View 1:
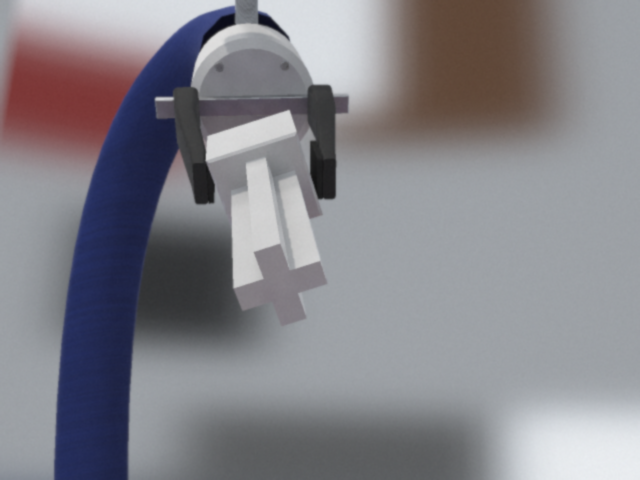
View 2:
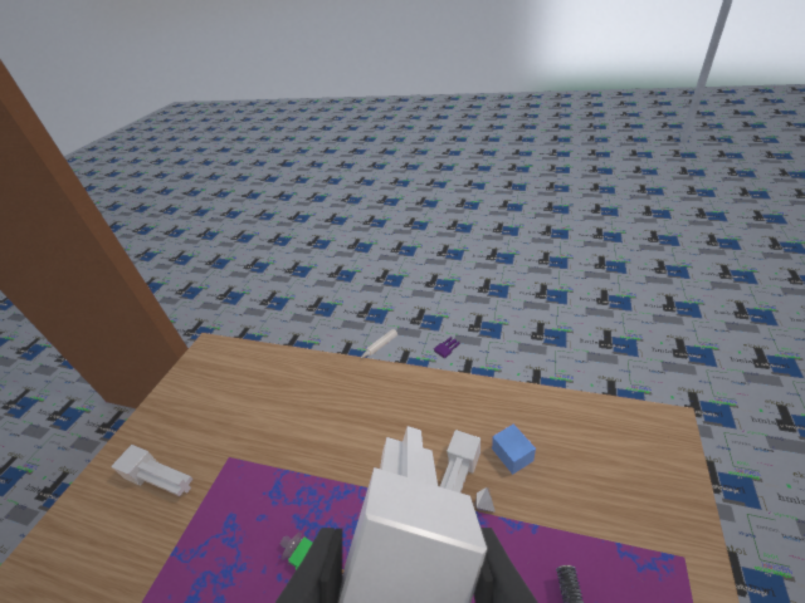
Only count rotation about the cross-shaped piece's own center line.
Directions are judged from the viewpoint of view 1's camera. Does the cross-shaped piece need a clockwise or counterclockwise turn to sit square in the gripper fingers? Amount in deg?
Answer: Clockwise, 17°
